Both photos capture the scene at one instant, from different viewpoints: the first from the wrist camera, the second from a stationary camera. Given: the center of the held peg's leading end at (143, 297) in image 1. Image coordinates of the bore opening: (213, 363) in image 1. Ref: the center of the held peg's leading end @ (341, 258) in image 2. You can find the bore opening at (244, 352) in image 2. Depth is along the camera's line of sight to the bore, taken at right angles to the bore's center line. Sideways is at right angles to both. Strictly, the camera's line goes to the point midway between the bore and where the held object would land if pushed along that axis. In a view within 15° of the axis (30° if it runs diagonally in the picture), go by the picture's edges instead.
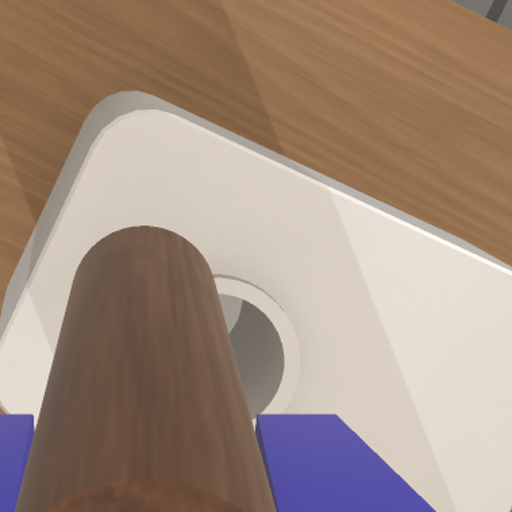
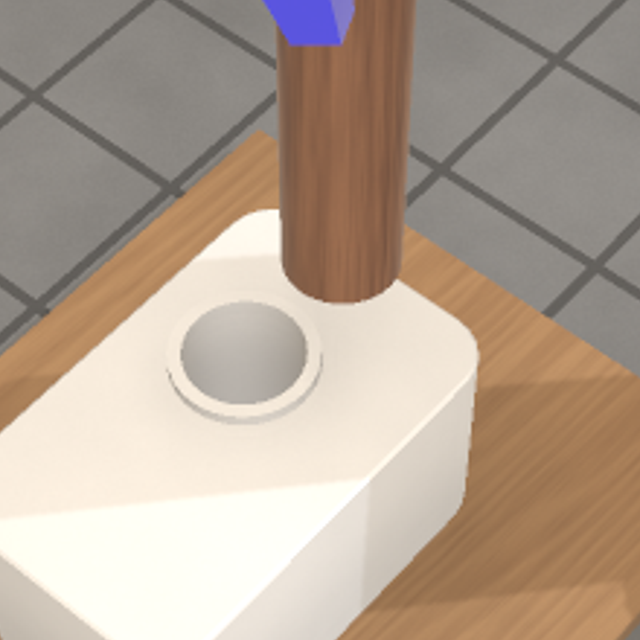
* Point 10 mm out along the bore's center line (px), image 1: (222, 382)
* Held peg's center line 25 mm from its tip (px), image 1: (144, 345)
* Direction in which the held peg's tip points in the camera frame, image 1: [0.03, -0.12, 0.99]
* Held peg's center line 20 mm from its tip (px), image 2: (343, 172)
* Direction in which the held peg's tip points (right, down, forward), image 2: [-0.01, 0.51, 0.86]
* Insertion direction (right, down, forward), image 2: [0.01, 0.45, 0.89]
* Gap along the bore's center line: 16.0 mm
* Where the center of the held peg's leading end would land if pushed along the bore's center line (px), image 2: (342, 315)
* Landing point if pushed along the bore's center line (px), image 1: (136, 273)
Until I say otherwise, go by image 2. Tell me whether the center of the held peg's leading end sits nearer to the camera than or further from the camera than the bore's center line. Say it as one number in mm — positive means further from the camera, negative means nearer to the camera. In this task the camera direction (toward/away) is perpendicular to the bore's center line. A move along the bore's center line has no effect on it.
+7.3
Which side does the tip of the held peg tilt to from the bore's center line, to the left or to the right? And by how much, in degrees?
1 degree left
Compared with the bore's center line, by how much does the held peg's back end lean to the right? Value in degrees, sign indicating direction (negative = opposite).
+1
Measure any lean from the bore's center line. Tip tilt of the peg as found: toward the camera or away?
As found, the tip is tilted 4° toward the camera.
